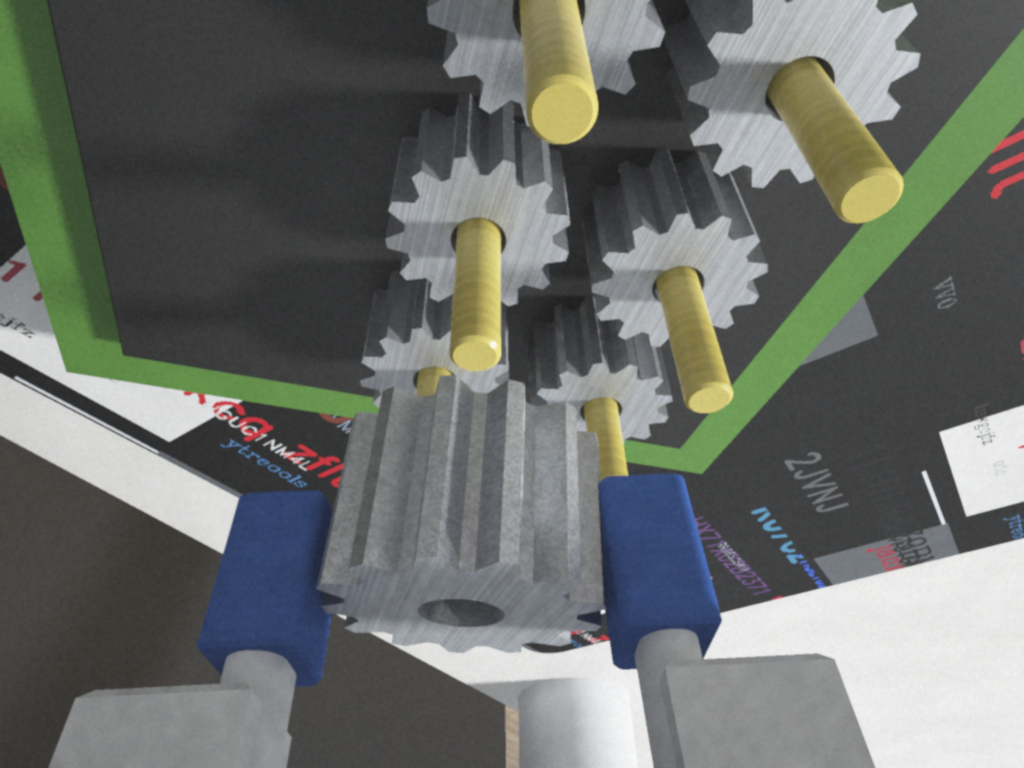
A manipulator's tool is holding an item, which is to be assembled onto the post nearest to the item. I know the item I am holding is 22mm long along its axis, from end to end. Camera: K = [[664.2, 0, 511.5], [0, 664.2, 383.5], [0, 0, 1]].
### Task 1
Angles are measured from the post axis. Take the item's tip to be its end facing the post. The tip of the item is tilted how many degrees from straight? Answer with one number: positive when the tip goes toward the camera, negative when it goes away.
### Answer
+4°
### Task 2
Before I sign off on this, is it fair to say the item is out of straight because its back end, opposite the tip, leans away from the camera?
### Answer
Yes
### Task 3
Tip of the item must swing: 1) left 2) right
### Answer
1
